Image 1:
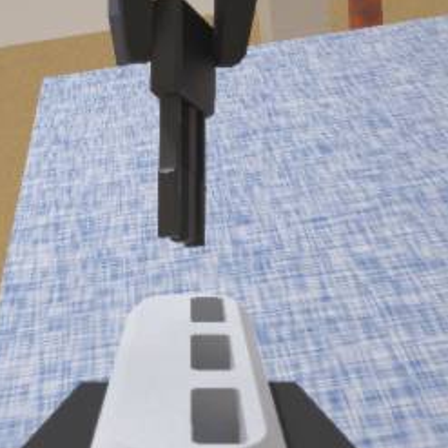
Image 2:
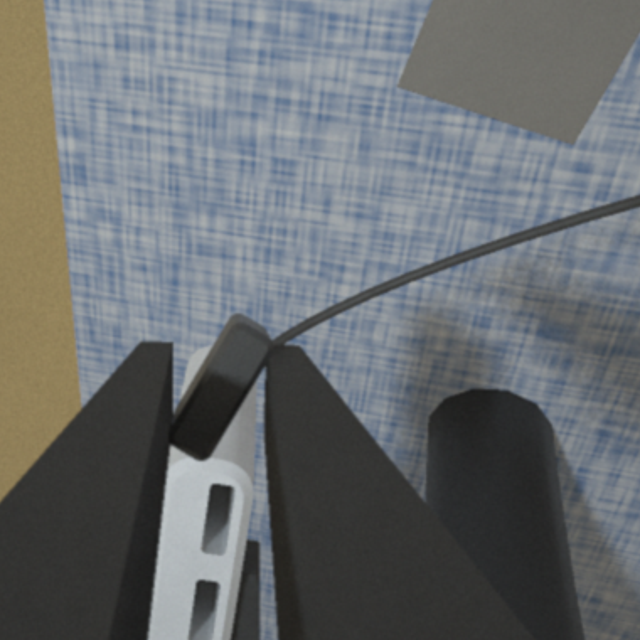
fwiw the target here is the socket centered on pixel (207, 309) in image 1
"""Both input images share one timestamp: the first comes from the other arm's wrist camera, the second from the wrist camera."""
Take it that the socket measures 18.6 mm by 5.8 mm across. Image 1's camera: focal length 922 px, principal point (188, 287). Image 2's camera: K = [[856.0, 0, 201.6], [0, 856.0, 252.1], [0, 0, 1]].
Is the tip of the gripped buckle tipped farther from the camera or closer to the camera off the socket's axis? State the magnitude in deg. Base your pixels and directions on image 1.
18° closer
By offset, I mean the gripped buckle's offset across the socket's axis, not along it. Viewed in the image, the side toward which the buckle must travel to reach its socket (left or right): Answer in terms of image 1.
Right
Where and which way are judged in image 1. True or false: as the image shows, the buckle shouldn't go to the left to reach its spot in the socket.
True
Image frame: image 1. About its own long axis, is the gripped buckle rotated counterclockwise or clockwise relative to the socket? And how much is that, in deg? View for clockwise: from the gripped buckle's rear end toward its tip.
23° clockwise
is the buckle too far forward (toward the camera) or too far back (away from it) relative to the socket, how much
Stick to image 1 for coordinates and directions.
too far back, 42.5 mm
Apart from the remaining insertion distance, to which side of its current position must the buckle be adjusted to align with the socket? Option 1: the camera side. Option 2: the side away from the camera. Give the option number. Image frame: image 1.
1
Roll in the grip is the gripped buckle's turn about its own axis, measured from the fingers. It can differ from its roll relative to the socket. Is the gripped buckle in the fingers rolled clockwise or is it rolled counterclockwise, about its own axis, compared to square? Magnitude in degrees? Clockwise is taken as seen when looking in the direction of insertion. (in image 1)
30° clockwise
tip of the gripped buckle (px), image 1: (182, 242)
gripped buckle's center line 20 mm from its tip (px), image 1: (183, 147)
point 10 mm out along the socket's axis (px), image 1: (207, 248)
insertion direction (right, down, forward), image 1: [0.00, 0.98, 0.20]
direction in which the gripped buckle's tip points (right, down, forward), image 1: [-0.01, 0.99, -0.10]
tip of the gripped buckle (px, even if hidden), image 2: (221, 352)
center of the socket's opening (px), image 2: (217, 520)
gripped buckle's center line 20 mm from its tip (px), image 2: (221, 365)
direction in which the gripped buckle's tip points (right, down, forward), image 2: [0.02, 0.00, 1.00]
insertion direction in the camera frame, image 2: [0.07, -0.30, 0.95]
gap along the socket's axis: 4.5 mm
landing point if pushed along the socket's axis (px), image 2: (222, 343)
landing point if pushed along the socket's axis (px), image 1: (182, 263)
